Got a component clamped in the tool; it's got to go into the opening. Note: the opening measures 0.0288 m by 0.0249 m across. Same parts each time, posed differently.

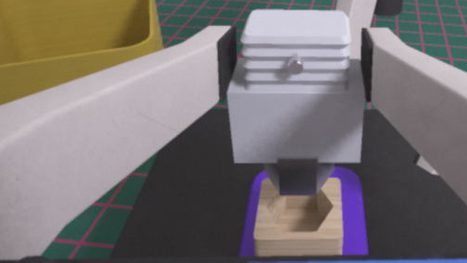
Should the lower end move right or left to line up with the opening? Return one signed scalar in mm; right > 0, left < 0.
0.0
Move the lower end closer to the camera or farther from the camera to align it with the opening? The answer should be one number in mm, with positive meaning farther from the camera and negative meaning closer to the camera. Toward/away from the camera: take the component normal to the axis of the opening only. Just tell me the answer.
0.0
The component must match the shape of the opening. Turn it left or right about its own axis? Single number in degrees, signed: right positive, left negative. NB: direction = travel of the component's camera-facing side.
0
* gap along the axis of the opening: 19.3 mm

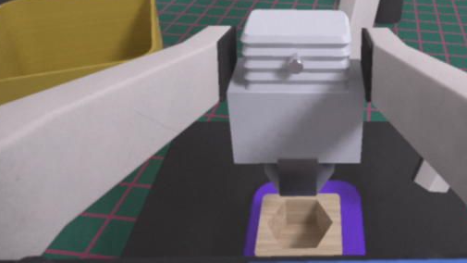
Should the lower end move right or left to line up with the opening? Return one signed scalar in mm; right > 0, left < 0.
-0.1
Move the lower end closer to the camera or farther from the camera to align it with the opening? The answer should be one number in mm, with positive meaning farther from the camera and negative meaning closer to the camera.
0.2
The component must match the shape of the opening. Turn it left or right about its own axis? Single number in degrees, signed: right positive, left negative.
0
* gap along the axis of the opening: 29.1 mm

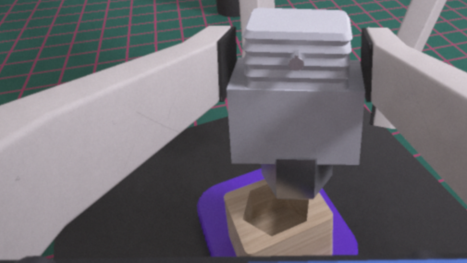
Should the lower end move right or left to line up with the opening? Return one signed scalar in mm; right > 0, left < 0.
-8.3
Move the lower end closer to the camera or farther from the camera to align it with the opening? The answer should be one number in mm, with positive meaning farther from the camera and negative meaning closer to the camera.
-3.5
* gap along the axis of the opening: 10.7 mm

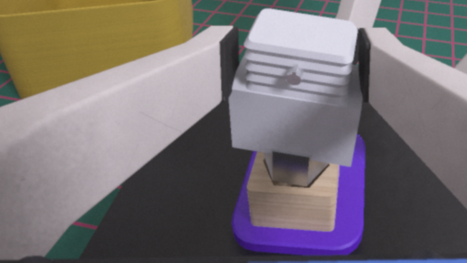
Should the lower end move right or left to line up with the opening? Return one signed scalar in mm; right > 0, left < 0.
0.2
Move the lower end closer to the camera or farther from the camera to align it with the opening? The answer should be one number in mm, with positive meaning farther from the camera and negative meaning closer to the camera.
0.0
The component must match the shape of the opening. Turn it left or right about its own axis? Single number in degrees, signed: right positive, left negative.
3
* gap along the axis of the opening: 1.6 mm

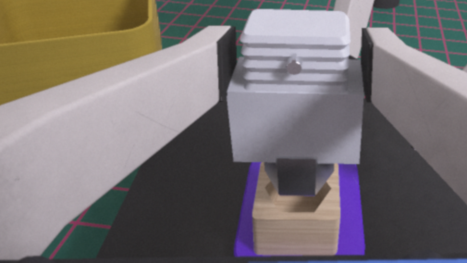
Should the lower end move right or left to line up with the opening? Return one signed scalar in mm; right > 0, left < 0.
-0.4
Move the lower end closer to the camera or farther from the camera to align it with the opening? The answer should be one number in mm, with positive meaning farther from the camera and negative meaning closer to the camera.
5.1
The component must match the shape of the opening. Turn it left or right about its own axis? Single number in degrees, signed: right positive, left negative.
2
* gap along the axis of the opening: 14.3 mm

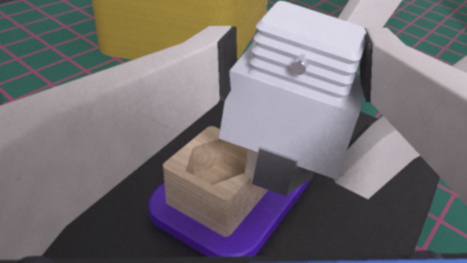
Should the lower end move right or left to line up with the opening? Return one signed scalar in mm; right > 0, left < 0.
-25.3
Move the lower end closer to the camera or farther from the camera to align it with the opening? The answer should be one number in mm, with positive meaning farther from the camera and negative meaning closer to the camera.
18.1
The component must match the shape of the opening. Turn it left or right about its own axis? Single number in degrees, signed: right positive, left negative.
-14
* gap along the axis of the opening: 12.0 mm

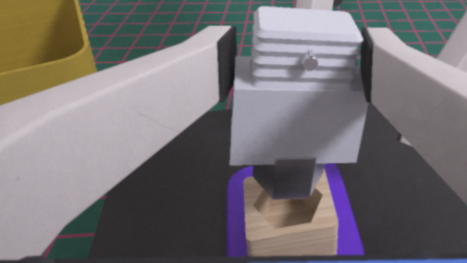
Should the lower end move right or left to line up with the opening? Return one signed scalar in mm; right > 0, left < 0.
0.0
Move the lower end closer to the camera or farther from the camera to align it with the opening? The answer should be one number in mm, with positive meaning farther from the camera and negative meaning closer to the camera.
-0.1
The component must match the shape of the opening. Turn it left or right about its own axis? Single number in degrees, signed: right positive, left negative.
2
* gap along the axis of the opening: 13.0 mm

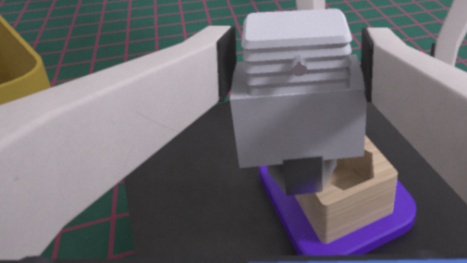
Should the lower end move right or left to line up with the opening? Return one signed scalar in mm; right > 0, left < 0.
17.3
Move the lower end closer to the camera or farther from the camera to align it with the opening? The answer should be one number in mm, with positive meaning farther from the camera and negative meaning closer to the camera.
6.6
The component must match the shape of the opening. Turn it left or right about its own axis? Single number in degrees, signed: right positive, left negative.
21
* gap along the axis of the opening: 2.4 mm
